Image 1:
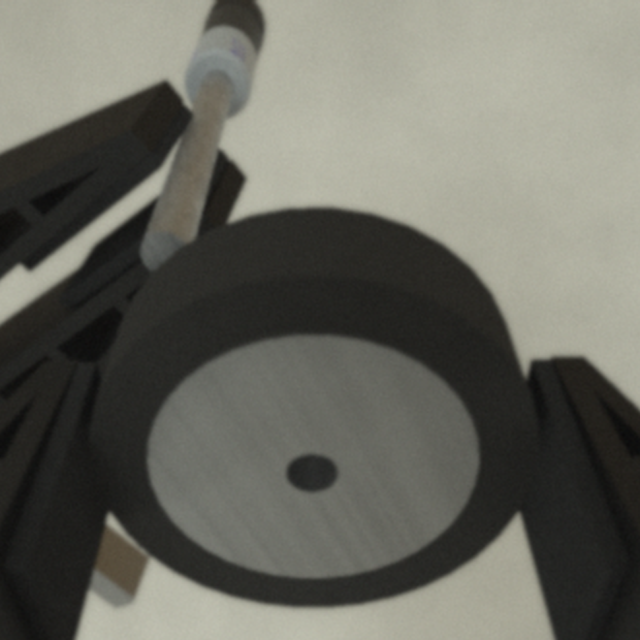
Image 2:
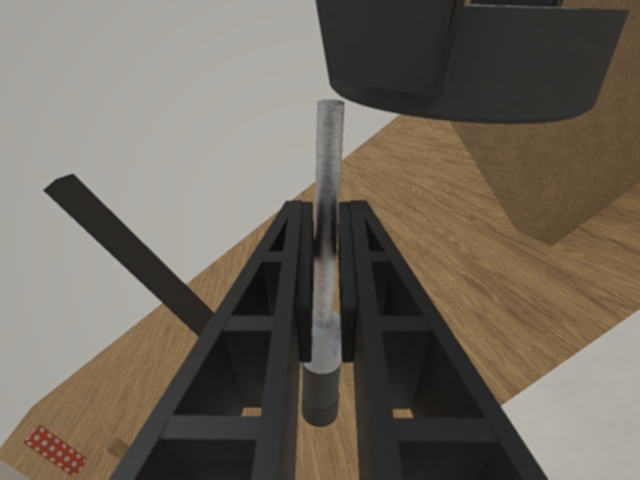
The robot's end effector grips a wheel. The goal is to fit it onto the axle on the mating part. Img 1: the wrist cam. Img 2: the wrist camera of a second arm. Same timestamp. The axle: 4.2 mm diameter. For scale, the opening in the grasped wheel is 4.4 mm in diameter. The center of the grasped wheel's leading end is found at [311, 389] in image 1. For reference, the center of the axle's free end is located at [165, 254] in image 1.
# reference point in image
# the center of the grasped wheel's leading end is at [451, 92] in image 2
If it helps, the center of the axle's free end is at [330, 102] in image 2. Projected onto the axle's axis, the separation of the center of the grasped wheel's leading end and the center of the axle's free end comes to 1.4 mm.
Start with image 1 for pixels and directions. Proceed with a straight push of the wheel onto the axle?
Not yet. Move the wheel 14.7 mm left and 10.9 mm toward the camera. Then guide it straight on.
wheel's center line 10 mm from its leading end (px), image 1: [311, 460]
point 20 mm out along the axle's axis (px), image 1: [120, 398]
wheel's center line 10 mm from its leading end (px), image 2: [465, 17]
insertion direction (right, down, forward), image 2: [-0.02, 0.85, 0.52]
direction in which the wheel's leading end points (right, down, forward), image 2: [-0.02, 0.86, 0.51]
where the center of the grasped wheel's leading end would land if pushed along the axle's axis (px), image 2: [449, 102]
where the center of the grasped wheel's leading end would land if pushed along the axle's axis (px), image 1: [311, 380]
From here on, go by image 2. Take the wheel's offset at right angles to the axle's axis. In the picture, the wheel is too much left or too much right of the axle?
Too much right
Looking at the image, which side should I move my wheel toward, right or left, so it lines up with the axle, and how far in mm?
Left, 17.7 mm
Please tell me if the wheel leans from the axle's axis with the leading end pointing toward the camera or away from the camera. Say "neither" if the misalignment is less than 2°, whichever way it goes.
neither
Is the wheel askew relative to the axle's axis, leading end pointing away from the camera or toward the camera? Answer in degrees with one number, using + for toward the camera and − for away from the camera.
1
